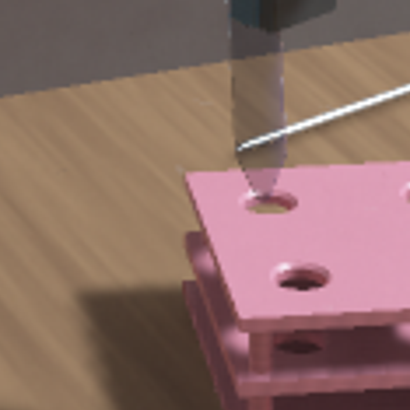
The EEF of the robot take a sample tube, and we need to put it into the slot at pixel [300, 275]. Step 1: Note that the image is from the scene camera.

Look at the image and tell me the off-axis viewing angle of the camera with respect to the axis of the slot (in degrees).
63
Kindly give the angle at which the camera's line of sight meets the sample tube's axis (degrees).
69
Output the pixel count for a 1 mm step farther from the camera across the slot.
2.2
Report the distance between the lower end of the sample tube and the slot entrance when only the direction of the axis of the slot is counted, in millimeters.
22
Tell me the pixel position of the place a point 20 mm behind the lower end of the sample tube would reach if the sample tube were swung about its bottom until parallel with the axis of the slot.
x=265, y=109
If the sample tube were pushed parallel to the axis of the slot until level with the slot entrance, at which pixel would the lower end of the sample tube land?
x=260, y=297
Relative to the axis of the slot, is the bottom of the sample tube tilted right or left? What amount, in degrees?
4° right
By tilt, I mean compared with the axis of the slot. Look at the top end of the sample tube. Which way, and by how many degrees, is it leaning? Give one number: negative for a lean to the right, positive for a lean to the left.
+4°
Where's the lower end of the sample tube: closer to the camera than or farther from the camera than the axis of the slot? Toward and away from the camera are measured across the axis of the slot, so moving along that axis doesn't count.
closer
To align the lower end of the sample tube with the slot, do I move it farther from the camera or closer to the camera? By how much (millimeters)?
10 mm farther
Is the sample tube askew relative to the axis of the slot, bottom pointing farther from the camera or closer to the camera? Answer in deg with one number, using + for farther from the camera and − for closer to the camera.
-5
